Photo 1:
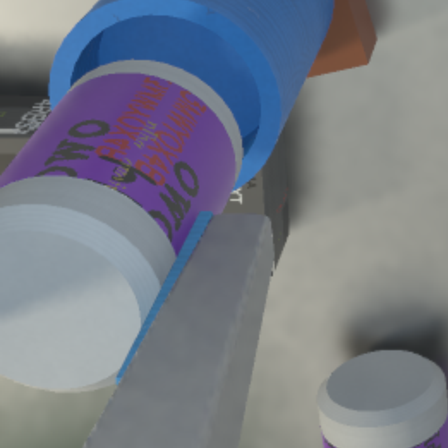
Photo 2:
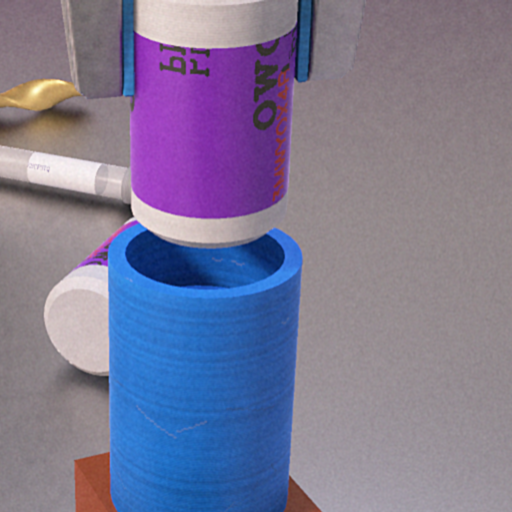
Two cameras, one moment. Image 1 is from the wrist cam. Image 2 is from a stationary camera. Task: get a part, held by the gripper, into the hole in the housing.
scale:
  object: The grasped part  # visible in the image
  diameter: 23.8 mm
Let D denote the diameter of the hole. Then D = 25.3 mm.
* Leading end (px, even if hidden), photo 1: [154, 136]
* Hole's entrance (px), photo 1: [165, 103]
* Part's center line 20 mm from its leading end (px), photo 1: [105, 215]
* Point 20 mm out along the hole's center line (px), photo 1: [121, 168]
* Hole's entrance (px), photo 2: [204, 252]
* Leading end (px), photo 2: [208, 217]
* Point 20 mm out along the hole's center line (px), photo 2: [207, 134]
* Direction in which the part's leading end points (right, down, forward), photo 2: [0.04, 0.87, 0.50]
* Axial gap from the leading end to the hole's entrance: 7 mm
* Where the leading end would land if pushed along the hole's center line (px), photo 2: [207, 257]
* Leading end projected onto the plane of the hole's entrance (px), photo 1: [168, 115]

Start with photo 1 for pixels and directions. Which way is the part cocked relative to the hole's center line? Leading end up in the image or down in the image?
Up

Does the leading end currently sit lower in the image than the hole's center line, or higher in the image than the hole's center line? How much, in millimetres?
2 mm lower

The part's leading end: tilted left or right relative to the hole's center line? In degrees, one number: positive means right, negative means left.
1
